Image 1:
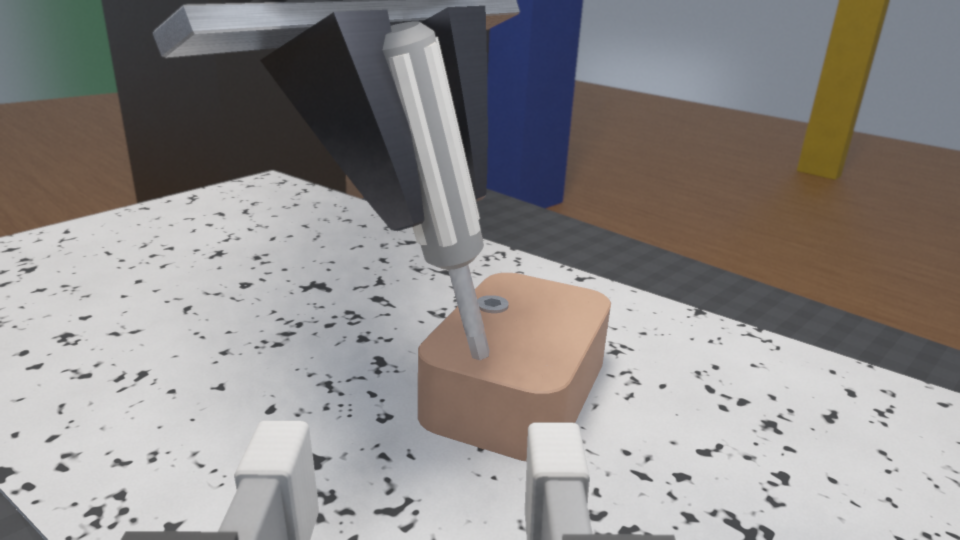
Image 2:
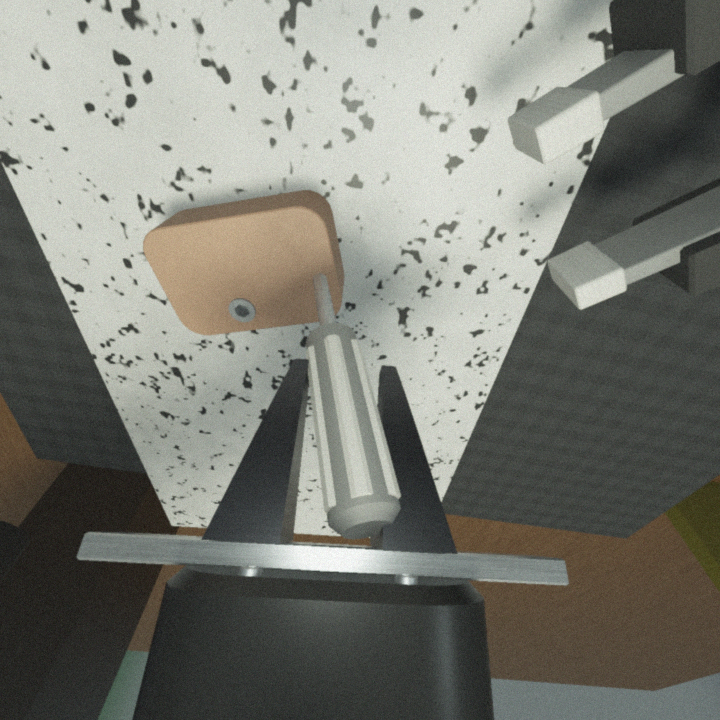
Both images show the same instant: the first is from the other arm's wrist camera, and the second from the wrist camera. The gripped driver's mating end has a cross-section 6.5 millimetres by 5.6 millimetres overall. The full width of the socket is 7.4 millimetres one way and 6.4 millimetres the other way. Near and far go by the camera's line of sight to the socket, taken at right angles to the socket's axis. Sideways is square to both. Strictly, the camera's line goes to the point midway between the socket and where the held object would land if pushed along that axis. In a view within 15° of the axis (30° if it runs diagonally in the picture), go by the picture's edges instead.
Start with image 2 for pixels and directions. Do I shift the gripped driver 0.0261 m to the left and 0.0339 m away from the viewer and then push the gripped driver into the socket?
Not yet. Tilt the gripped driver's rear end 15° to the left and 4° toward the viewer, pivoting on its leading end. Twist it 14° anticlockwise, as seen from its rear end. Then make that move, and slide it straight in.
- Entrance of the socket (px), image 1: (492, 302)
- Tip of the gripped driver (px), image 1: (481, 355)
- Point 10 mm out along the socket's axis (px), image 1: (493, 279)
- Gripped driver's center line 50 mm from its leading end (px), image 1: (446, 221)
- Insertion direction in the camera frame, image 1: [-0.04, 0.91, 0.42]
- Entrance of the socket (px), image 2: (241, 311)
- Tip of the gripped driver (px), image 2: (319, 278)
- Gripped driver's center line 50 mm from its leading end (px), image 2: (335, 361)
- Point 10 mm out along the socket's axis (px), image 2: (235, 322)
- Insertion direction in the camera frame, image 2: [0.02, -0.62, 0.79]
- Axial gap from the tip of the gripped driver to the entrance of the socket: 0.0023 m
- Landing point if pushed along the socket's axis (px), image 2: (319, 276)
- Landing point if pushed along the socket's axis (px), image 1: (480, 361)
